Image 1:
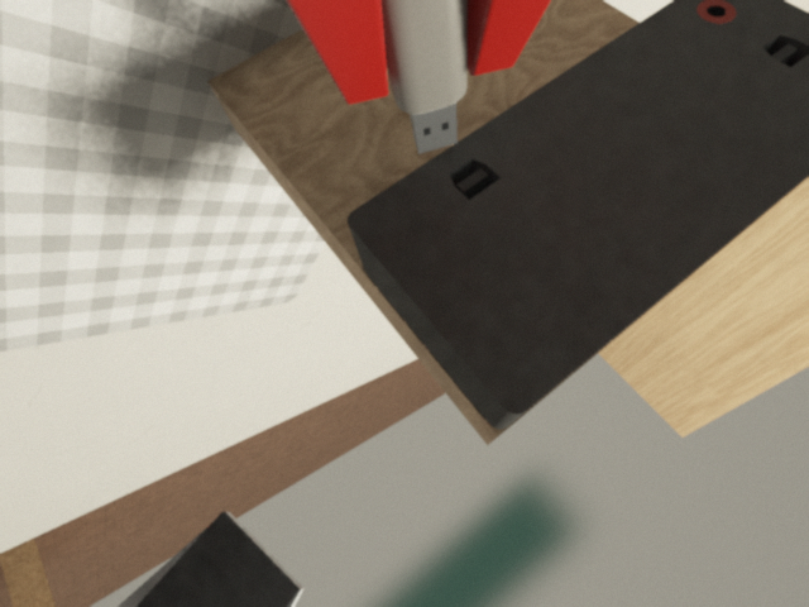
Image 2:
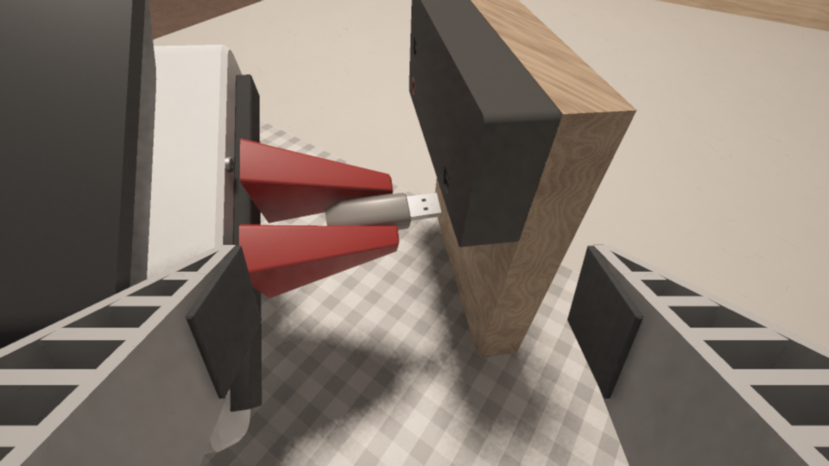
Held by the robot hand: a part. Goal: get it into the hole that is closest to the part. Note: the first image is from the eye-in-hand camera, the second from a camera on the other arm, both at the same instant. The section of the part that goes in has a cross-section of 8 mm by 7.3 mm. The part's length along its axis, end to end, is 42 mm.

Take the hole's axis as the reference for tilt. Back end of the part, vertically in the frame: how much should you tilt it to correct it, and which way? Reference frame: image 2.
3°, up
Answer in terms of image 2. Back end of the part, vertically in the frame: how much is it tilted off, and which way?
3°, down
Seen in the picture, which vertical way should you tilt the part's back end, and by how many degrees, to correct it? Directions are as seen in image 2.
Up, 3°
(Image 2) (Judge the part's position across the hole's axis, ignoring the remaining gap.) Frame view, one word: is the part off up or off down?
down
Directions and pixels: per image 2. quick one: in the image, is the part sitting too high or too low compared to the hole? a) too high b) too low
b
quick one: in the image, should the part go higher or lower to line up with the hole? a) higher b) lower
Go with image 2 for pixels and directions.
a
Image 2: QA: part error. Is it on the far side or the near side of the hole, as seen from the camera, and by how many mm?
Far side, 7.6 mm
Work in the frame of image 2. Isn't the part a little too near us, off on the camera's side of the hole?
No
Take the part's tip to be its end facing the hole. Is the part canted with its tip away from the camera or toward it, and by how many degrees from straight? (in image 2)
Tip away from the camera, 4°
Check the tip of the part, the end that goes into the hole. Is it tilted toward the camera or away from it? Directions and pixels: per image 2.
Away from it
